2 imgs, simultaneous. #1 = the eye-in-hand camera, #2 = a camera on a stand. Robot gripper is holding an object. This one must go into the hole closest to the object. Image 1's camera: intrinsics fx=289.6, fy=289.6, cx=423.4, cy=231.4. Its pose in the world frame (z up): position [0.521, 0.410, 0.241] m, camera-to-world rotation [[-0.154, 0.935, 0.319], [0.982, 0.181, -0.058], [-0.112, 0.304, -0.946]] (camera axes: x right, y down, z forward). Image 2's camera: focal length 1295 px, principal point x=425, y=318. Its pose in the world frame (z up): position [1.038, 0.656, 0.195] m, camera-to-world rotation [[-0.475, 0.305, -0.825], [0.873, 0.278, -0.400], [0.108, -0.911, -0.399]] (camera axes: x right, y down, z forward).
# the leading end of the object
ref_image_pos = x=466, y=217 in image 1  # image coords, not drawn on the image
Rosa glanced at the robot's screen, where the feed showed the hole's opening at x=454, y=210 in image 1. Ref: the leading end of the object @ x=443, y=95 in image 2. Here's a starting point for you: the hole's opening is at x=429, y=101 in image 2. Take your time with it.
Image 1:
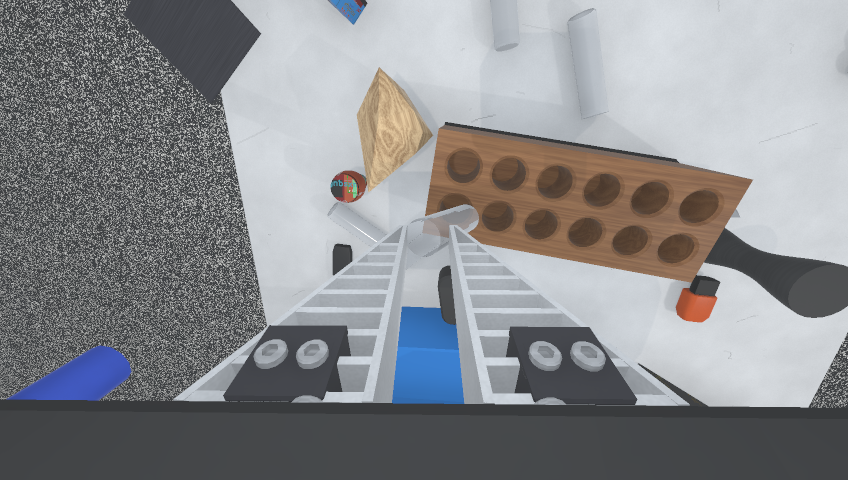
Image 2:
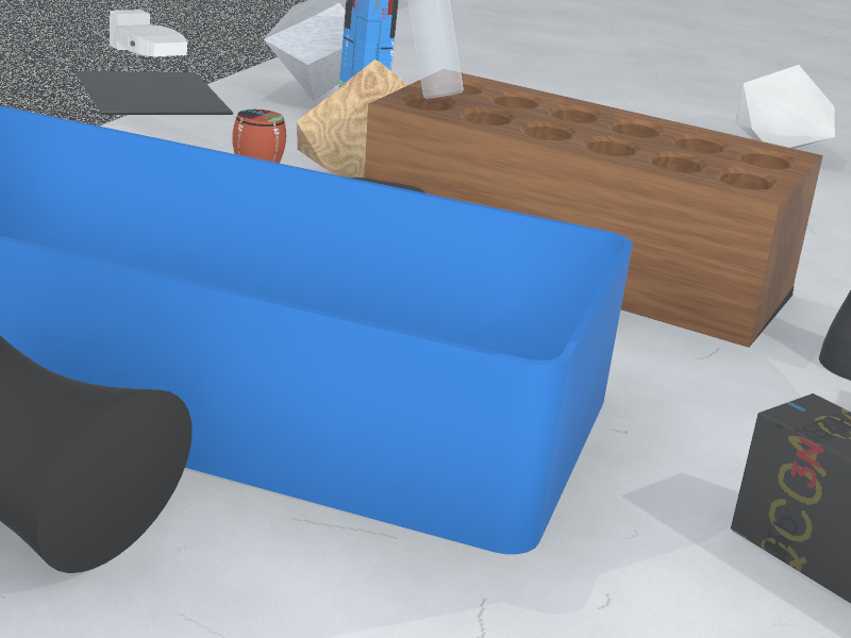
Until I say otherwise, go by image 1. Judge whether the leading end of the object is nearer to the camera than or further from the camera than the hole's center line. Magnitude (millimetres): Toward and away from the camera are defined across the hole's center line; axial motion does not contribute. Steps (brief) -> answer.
Image 1: tip at x=466, y=217, hole at x=454, y=210
Image 2: tip at x=443, y=95, hole at x=429, y=101
Let g be the gap along the axis, d the offset away from image 1's camera, and s the offset to the right in image 1
s ≈ 7.0 mm
In image 1 it looks 4.1 mm out along the axis: 0.31 g + 0.95 d - 0.06 s = 4.1
In image 2 it looks 3.0 mm out along the axis: 0.95 g - 0.29 d - 0.09 s = 3.0
Solving: g = 4.8 mm, d = 3.2 mm
Final answer: 3.2 mm further
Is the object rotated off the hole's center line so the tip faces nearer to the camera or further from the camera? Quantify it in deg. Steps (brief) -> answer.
Tip at x=466, y=217
50 mm back along its center line: x=434, y=232
If it were straight, that would be at x=467, y=253
The difference has a component of 17.7 px nearer to the camera
At about 1.98 px/mm, that's 17.7 / 1.98 = 8.9 mm
Its tail end leans asin(8.9 / 50) = 10° that way, so its tip points further from the camera
Final answer: 10° further
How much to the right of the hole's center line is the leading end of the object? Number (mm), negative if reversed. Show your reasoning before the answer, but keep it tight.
Tip at x=466, y=217, hole at x=454, y=210
Gap along the axis ≈ 4.8 mm
Pushed straight in, it lands at x=465, y=215
Its miss has a component of 11.1 px to the right
Scale that way ≈ 1.6 px/mm
Offset = 11.1 / 1.6 = 6.9 mm
Final answer: 6.9
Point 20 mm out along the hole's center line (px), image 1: x=454, y=221
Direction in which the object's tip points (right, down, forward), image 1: [0.42, -0.18, 0.89]
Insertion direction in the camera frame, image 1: [0.12, -0.37, 0.92]
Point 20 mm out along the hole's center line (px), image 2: x=433, y=54
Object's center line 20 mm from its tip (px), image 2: x=436, y=46
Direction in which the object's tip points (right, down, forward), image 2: [0.16, 0.97, 0.20]
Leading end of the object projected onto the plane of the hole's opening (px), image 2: x=442, y=106
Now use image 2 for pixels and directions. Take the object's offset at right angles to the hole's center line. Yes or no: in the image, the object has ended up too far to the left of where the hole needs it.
No
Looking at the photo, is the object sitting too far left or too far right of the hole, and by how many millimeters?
Too far right, 5.7 mm
